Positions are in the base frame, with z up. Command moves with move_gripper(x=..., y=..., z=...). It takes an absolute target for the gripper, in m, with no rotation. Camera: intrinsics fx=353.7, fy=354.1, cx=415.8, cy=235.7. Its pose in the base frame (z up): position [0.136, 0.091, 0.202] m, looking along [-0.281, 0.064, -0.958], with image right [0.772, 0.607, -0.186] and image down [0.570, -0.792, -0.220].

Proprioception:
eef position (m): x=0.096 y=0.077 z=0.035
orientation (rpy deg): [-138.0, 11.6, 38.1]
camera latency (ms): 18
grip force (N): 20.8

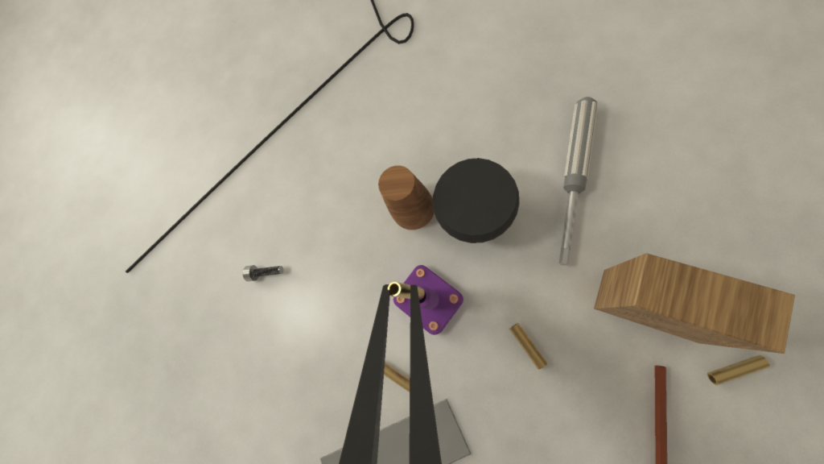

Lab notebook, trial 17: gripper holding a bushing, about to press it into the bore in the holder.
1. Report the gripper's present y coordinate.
0.077 m
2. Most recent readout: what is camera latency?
18 ms
